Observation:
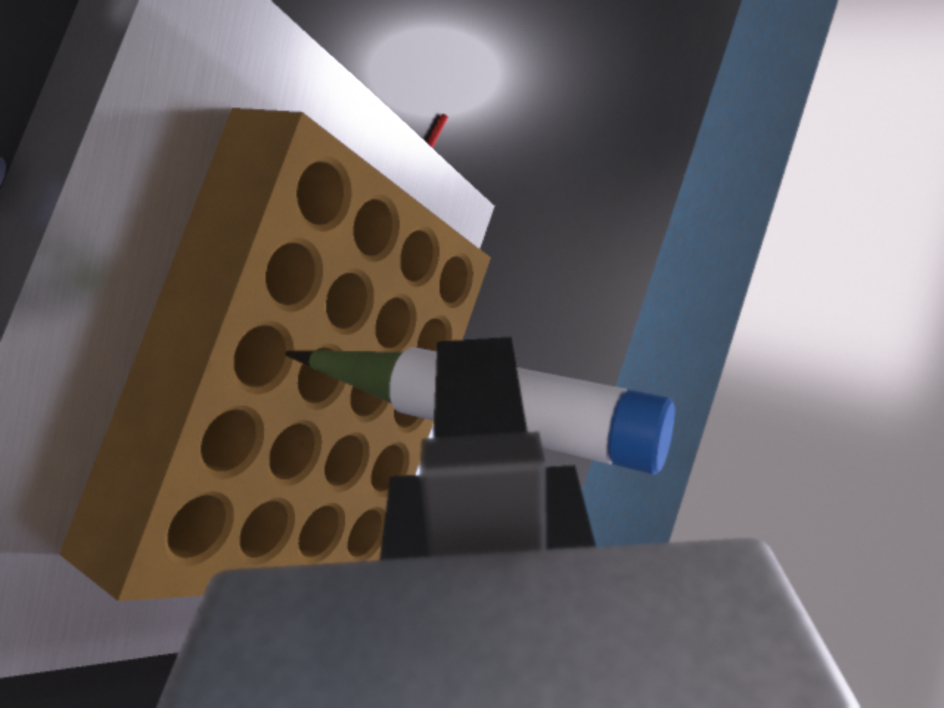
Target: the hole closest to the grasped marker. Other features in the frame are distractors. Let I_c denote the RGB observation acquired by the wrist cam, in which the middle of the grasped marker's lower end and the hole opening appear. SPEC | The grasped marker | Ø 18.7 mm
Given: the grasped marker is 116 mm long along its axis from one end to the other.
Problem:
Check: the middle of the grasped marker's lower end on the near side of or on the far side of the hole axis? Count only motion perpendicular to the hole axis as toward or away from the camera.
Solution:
near side

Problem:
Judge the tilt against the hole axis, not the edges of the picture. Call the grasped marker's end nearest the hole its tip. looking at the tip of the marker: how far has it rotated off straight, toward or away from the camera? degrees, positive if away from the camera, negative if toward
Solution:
-7°

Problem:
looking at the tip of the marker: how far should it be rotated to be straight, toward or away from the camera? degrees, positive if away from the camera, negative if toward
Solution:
+7°

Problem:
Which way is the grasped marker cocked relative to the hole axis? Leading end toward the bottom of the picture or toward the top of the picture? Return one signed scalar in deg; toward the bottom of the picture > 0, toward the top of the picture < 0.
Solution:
5

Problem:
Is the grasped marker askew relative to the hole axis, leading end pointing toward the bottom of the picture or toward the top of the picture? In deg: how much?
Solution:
down, 5 degrees
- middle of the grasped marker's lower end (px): (287, 353)
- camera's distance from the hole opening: 23.3 cm
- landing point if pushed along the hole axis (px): (260, 344)
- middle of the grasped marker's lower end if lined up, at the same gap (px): (291, 367)
